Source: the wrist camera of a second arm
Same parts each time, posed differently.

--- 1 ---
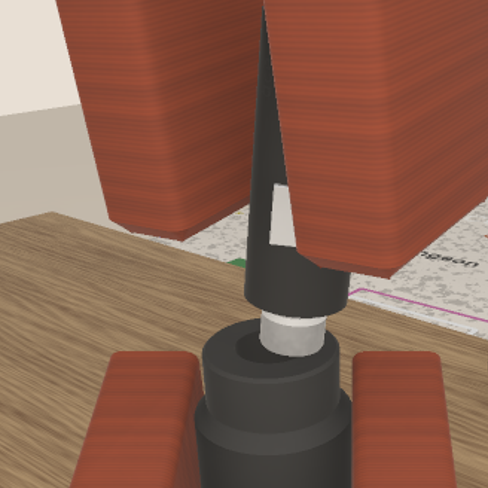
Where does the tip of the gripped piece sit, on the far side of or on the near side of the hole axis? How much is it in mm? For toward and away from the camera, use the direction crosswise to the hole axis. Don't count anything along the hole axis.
0.4 mm to the near side
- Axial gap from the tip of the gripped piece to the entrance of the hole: 0.5 mm

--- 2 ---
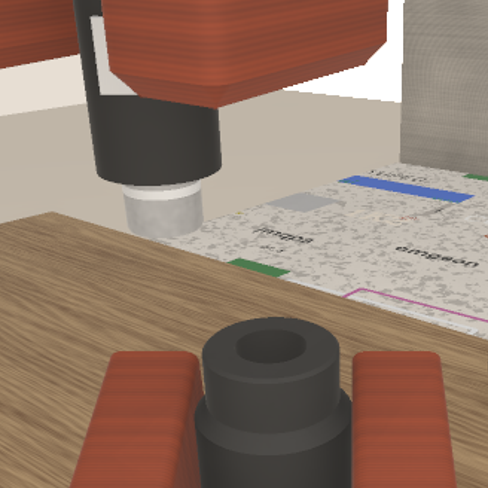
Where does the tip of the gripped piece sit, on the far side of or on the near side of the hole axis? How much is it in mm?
6.5 mm to the near side
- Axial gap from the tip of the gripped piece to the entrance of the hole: 17.4 mm

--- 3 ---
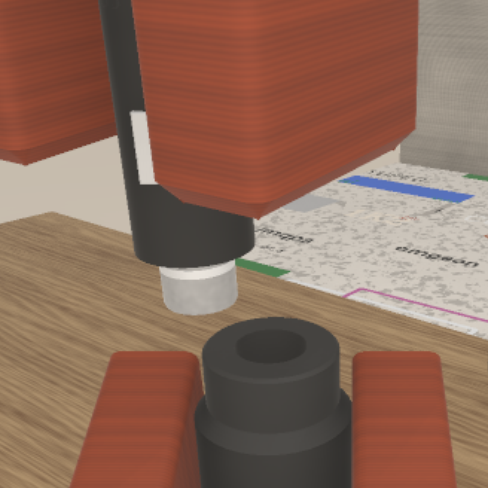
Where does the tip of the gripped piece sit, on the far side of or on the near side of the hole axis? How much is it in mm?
8.4 mm to the near side
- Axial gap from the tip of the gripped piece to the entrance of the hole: 10.1 mm
